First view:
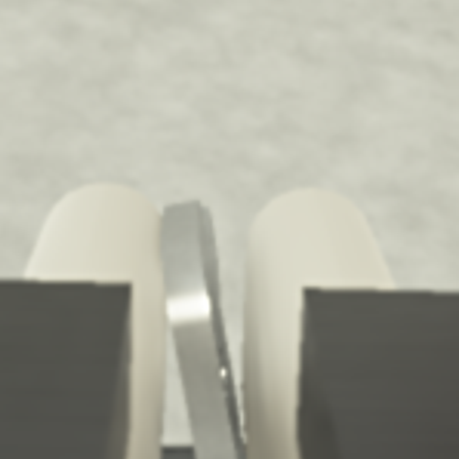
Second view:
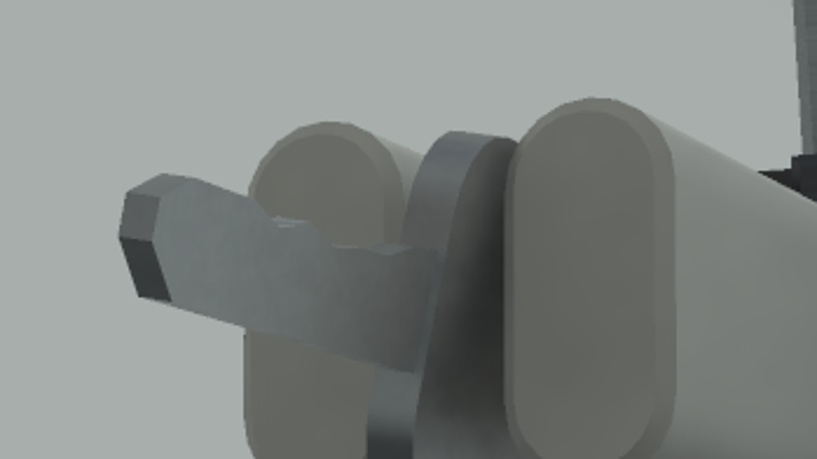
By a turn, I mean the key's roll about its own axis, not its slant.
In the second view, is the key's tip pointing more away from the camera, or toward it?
Toward
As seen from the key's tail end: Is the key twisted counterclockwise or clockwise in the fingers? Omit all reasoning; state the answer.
Counterclockwise
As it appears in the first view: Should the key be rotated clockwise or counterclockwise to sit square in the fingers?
Clockwise
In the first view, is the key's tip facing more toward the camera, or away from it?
Away
